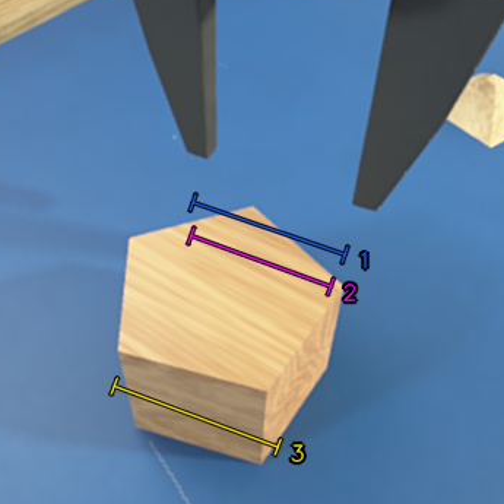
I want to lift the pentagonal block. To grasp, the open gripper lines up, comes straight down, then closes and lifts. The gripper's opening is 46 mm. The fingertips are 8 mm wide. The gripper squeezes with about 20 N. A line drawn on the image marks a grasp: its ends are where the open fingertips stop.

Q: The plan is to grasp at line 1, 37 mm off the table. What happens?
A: It slips out as the fingers close.
